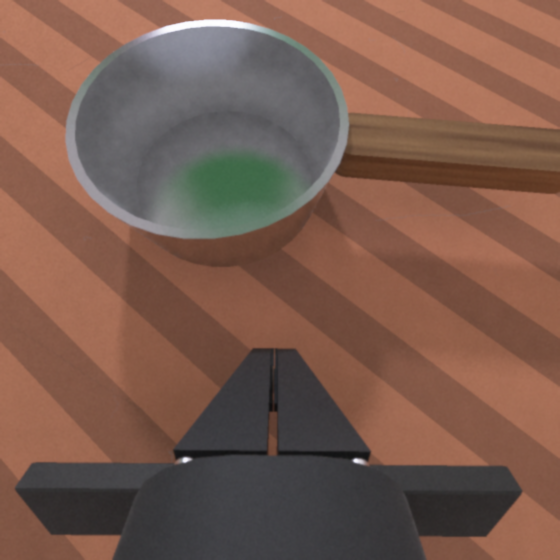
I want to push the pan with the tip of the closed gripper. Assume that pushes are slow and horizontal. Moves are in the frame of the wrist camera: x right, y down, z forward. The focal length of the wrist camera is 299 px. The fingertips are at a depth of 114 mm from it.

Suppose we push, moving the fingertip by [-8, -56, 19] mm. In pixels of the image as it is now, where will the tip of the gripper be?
[257, 215]

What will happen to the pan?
It slides along with almost no turn.

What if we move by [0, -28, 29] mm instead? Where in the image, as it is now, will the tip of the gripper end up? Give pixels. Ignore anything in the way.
[275, 278]

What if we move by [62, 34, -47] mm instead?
[544, 551]

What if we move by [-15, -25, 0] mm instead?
[235, 285]

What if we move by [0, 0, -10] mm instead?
[273, 358]
